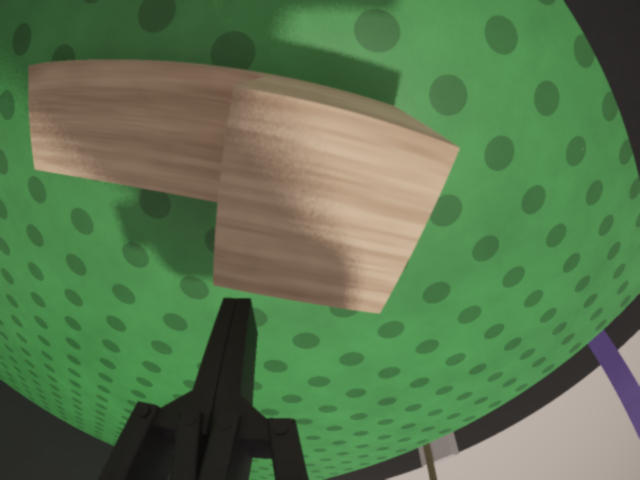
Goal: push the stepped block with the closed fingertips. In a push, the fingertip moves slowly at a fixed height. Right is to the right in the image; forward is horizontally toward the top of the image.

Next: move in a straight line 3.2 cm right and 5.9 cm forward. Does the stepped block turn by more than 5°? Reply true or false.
true

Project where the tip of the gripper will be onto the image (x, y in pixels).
(320, 176)
